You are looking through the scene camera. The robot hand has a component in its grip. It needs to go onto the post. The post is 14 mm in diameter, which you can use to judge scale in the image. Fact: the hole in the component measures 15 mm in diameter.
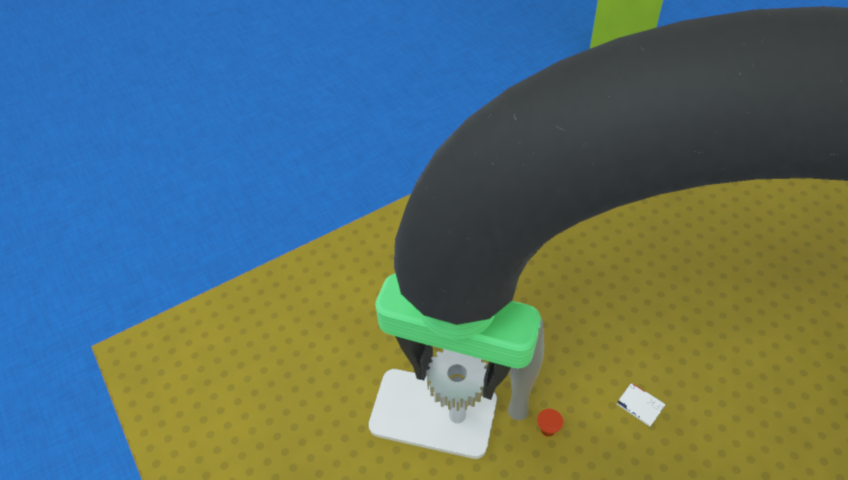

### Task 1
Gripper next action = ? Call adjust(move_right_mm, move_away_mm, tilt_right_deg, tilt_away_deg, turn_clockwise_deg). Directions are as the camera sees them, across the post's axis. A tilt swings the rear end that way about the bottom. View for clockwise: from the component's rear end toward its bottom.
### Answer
adjust(0.1, 0.4, 0, 0, 0)
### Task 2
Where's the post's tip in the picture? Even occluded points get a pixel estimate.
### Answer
(457, 383)
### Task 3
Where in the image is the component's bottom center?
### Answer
(457, 382)
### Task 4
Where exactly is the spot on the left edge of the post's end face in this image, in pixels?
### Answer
(449, 383)
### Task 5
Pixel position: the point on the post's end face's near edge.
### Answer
(457, 390)
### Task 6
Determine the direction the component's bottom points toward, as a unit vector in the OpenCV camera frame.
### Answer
[0.03, 0.61, 0.79]
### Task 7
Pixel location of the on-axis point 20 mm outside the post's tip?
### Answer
(457, 371)
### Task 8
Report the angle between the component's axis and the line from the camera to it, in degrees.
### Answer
27
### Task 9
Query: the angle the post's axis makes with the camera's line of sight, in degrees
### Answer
27
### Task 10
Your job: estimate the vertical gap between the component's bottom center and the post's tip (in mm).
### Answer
2.0
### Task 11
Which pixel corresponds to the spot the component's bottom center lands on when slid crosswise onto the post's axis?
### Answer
(457, 382)
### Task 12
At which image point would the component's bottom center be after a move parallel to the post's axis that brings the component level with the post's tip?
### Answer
(457, 384)
